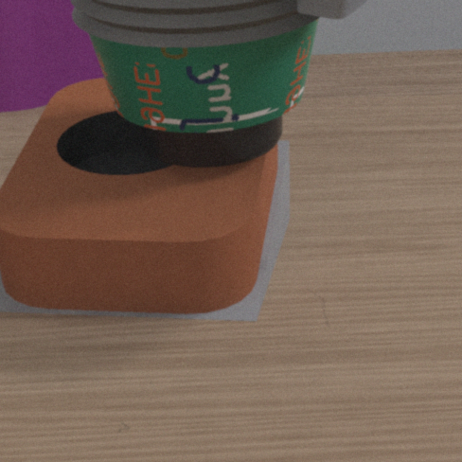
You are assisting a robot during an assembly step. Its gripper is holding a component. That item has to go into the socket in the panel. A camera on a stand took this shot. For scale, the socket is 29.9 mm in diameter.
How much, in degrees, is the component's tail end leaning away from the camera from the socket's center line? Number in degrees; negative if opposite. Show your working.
If it were straight, the component would be seen about 63° from end-on
It's seen about 67° from end-on
Its tail end leans 67 - 63 = 4° further from the camera, so its leading end points nearer to the camera
Answer: 4

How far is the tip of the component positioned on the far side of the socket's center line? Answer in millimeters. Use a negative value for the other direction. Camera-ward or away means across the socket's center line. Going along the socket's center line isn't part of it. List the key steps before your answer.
Leading end at [211, 138], socket at [128, 140]
Gap along the axis ≈ 2.3 mm
Pushed straight in, it lands at [211, 149]
Its miss has a component of 14.5 px nearer to the camera
Scale that way ≈ 2.24 px/mm
Offset = 14.5 / 2.24 = 6.5 mm
Answer: -6.5

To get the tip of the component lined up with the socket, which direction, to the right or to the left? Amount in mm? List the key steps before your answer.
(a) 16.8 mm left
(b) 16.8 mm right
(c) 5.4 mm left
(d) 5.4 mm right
Leading end at [211, 138], socket at [128, 140]
Gap along the axis ≈ 2.3 mm
Pushed straight in, it lands at [211, 149]
Its miss has a component of 82.1 px to the right
Scale that way ≈ 4.89 px/mm
Offset = 82.1 / 4.89 = 16.8 mm
Answer: a

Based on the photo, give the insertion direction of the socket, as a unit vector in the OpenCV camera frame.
[0.04, 0.81, 0.59]

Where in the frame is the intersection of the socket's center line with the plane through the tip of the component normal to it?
[127, 130]

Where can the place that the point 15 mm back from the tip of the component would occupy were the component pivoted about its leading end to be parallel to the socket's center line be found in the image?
[207, 69]
